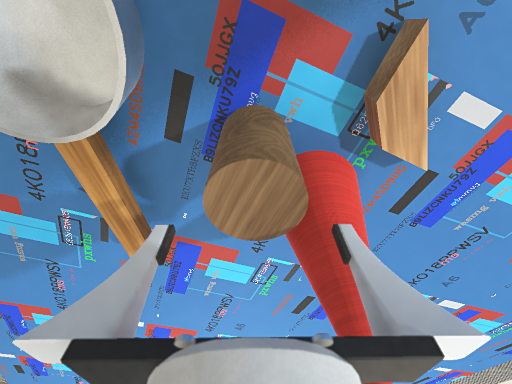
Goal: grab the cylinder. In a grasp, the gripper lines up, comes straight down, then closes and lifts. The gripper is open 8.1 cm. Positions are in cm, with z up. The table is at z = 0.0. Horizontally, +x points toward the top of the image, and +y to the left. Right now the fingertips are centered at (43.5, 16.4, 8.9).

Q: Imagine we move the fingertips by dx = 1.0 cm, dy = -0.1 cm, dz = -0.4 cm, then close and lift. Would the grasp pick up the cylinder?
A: No.

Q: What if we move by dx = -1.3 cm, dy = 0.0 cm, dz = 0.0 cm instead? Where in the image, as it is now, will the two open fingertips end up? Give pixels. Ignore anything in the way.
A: (180, 244) and (327, 243)

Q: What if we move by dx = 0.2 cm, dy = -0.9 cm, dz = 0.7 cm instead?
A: (189, 233) and (355, 233)
